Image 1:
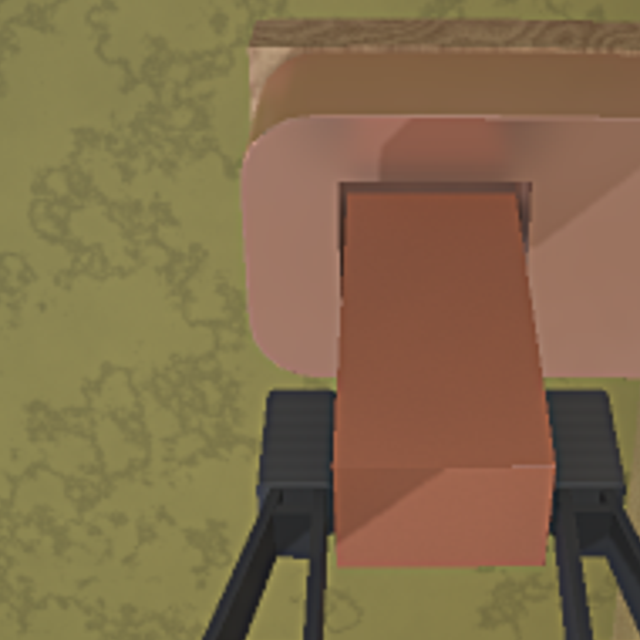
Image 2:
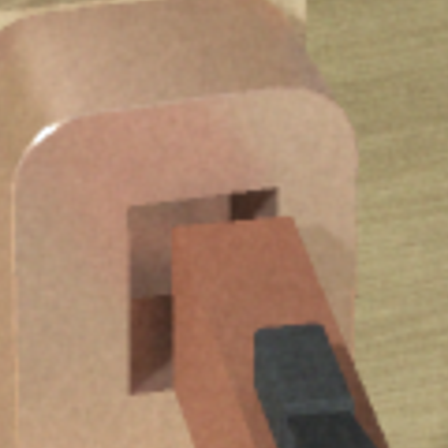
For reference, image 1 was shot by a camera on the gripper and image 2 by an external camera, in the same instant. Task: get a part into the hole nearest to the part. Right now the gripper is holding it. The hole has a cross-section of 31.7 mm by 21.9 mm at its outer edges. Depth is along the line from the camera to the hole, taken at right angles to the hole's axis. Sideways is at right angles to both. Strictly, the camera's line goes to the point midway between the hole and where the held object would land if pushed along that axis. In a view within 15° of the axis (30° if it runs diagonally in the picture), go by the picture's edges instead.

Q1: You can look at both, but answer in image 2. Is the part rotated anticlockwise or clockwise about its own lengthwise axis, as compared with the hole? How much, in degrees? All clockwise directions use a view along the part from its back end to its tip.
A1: 0 deg
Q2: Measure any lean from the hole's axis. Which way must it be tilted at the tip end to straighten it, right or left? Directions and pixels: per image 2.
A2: left
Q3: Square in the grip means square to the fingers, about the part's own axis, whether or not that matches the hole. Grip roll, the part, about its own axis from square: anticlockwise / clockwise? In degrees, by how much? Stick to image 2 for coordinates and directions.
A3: 0 deg
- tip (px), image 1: [430, 238]
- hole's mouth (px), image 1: [434, 241]
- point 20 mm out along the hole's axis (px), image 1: [437, 301]
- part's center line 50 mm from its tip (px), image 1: [439, 436]
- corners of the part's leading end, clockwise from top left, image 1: [347, 193], [515, 193], [510, 282], [349, 282]
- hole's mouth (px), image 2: [203, 292]
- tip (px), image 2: [231, 302]
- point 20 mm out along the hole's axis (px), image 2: [240, 364]
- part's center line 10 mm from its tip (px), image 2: [245, 338]
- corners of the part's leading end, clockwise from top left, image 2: [172, 226], [291, 215], [290, 376], [172, 387]
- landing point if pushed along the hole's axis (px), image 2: [223, 285]
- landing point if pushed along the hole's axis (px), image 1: [430, 225]
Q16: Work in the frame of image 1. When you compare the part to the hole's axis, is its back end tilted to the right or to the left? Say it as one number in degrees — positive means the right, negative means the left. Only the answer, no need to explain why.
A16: 0
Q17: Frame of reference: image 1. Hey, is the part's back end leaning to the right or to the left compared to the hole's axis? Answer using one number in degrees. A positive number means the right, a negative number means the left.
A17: 0
